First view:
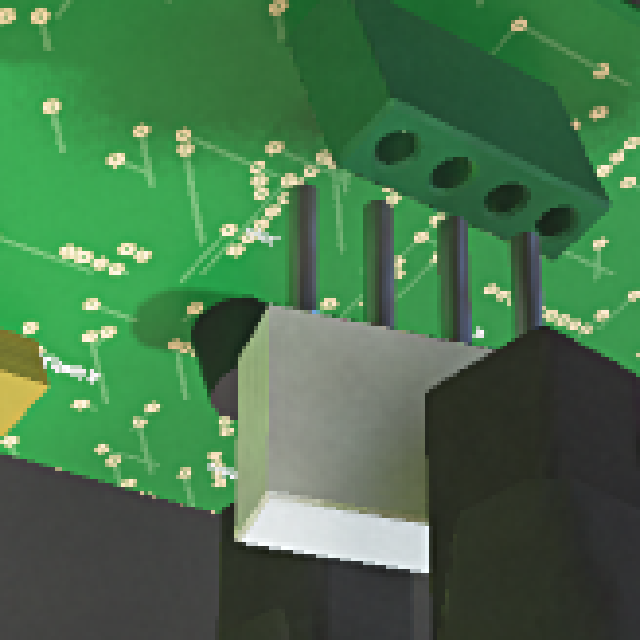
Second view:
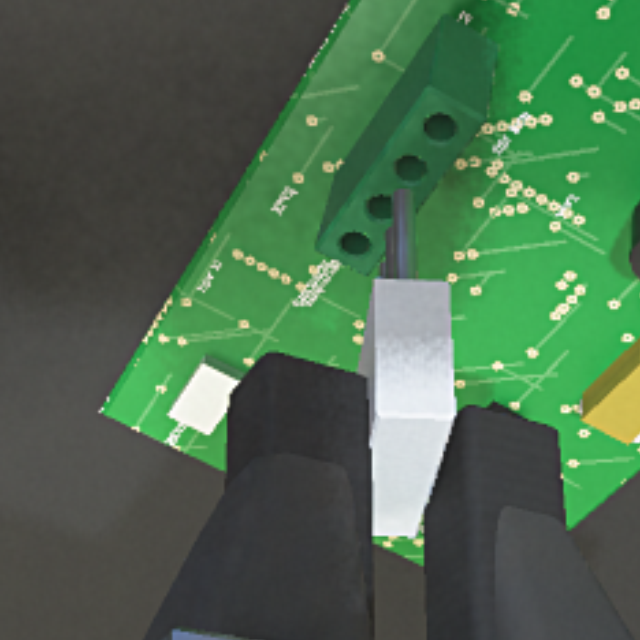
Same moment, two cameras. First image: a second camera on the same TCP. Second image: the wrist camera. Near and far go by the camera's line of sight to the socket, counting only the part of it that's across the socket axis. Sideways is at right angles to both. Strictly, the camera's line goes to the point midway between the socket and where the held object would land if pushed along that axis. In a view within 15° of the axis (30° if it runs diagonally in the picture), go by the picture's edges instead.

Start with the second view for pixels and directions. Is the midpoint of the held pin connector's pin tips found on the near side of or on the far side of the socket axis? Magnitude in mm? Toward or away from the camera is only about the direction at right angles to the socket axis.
Far side, 5.0 mm
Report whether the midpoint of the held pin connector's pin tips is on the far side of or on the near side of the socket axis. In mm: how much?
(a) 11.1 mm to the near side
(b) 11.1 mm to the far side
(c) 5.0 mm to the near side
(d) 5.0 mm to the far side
d
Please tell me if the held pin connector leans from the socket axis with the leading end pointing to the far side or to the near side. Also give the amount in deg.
Near side, 12 deg
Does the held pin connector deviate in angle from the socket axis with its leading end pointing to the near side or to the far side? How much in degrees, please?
Near side, 12 deg
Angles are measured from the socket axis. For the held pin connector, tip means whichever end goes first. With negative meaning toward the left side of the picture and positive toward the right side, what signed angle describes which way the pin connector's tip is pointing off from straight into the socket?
-11°
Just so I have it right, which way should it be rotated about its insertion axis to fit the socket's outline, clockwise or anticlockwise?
Clockwise
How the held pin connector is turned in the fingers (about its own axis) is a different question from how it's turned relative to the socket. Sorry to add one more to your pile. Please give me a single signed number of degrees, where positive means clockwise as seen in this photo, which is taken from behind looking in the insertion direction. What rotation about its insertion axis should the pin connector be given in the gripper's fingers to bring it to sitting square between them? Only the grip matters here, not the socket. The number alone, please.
22
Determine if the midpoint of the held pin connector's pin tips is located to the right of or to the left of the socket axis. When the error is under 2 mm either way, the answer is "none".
none
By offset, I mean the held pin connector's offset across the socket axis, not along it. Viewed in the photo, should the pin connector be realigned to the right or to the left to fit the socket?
Left
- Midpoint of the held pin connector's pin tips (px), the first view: (415, 217)
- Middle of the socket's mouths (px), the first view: (479, 189)
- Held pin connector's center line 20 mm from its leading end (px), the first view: (422, 491)
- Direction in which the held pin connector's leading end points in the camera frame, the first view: [0.01, -0.89, 0.46]
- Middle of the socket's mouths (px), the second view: (395, 190)
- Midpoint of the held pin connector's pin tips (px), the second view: (392, 250)
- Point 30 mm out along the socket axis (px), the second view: (340, 430)
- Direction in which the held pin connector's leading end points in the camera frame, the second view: [0.01, -0.89, 0.46]
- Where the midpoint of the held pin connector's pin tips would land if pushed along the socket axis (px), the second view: (395, 235)
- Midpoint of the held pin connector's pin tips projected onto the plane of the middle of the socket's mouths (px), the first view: (406, 194)
